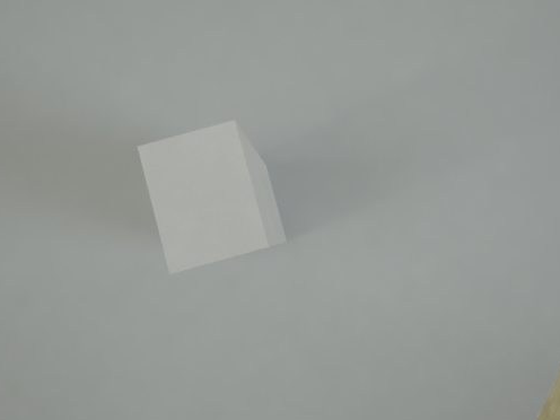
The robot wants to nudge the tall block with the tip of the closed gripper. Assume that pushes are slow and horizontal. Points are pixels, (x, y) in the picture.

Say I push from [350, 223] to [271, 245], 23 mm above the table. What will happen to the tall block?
It slides, and turns clockwise by about 15° (seen from above).
